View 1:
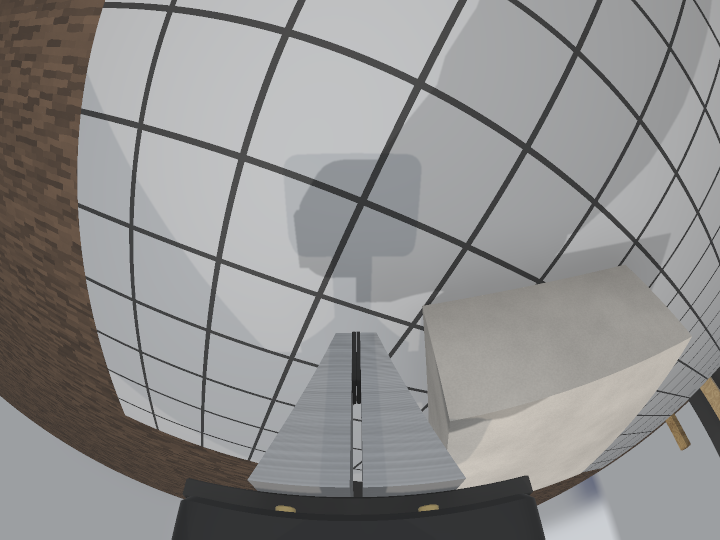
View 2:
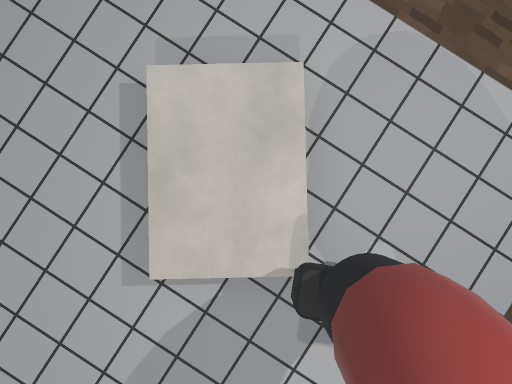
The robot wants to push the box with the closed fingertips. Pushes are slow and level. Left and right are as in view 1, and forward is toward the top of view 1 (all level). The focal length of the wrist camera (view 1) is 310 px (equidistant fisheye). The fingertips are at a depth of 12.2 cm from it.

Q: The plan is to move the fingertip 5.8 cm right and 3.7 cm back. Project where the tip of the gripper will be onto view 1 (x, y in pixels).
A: (470, 389)

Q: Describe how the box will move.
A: It slides, and turns clockwise by about 10° (seen from above).

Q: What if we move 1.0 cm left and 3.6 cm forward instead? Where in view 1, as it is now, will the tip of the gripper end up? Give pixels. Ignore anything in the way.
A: (324, 269)

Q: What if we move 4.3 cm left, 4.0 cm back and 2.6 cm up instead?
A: (262, 440)

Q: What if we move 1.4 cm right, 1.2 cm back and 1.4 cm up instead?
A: (392, 389)

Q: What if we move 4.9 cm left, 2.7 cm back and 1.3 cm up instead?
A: (249, 401)
